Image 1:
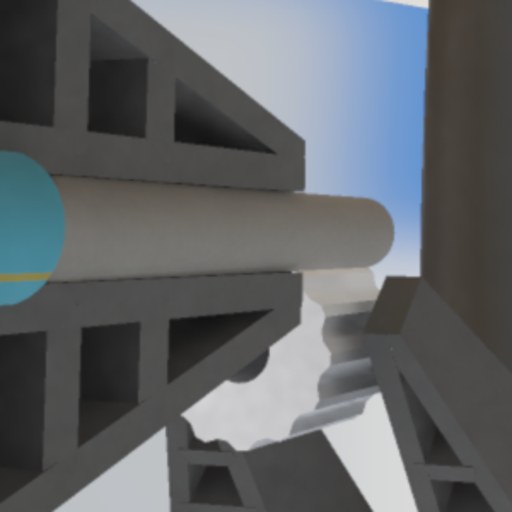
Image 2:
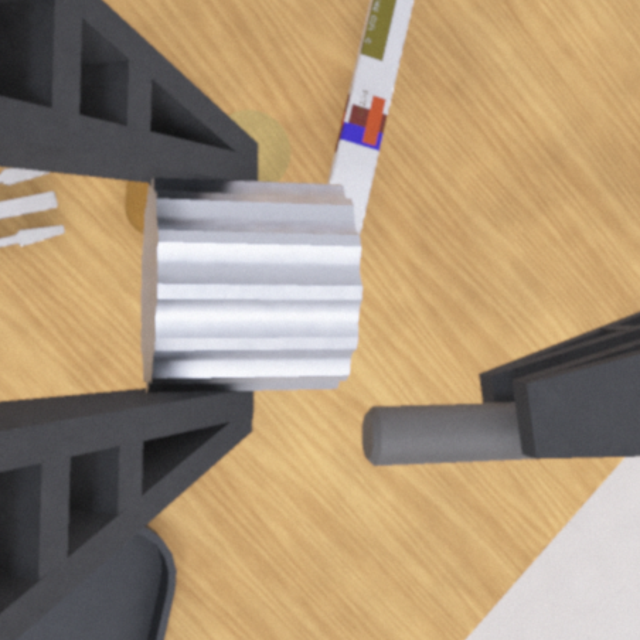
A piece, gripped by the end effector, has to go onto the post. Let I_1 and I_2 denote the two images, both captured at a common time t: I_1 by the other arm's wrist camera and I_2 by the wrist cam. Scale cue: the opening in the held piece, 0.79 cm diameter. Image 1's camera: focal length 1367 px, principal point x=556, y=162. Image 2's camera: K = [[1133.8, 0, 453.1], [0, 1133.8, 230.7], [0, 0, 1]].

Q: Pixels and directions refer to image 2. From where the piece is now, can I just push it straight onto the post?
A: Not yet. Move the piece 18.1 mm down in the image and 15.2 mm away from the camera. Then push it straight on.
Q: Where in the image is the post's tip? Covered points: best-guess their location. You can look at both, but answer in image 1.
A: x=365, y=232
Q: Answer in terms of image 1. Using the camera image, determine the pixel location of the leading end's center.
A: x=239, y=349
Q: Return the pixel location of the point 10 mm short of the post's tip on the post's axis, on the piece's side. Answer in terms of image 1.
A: x=400, y=233
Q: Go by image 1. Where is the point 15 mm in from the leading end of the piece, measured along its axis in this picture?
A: x=297, y=340
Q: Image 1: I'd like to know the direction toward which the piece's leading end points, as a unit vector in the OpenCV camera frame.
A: [-0.27, -0.05, -0.96]
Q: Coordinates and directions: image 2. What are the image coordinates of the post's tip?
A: x=367, y=436
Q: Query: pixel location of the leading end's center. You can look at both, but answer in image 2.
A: x=336, y=286
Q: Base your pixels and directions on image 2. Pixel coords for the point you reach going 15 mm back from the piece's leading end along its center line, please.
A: x=203, y=284
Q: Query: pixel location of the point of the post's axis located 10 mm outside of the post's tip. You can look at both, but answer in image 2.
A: x=289, y=438
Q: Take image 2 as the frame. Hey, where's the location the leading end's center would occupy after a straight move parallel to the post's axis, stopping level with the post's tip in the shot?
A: x=400, y=286
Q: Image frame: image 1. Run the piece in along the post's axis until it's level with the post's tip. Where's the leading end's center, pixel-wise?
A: x=205, y=354
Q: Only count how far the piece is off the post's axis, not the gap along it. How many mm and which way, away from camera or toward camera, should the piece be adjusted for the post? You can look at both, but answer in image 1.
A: 20.4 mm toward the camera.
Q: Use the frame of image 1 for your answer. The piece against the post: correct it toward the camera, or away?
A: toward the camera
